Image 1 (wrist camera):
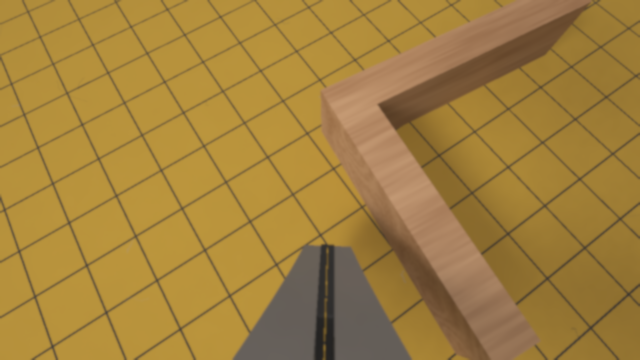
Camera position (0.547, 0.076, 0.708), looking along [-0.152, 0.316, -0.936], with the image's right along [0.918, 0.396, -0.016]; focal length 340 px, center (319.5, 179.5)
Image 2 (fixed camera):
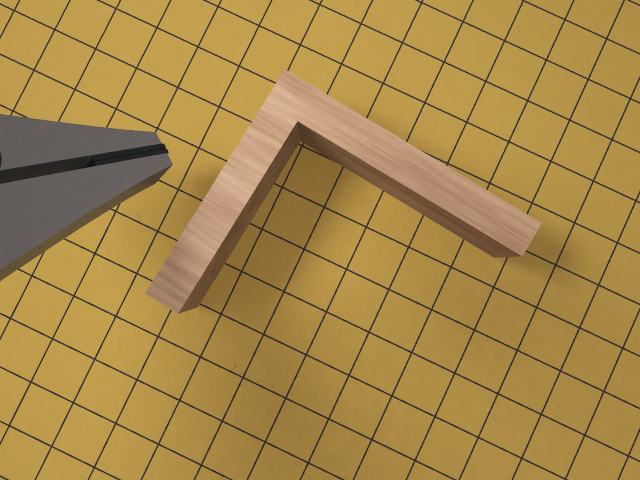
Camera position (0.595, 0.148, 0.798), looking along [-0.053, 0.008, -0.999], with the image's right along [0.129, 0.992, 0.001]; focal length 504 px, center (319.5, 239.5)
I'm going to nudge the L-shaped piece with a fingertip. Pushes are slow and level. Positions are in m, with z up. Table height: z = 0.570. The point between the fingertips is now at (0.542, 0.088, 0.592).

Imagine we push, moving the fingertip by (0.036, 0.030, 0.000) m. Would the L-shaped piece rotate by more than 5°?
Yes.
